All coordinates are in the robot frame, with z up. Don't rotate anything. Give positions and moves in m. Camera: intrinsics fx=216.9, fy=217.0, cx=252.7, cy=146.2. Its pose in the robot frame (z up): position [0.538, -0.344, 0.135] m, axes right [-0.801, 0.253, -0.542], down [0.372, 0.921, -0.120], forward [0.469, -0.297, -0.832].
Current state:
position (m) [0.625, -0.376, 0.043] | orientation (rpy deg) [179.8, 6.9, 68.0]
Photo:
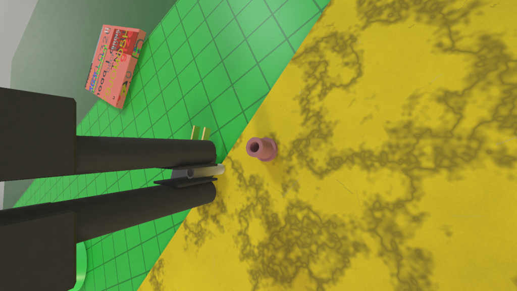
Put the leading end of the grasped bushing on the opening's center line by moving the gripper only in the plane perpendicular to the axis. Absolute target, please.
[0.604, -0.384, 0.043]
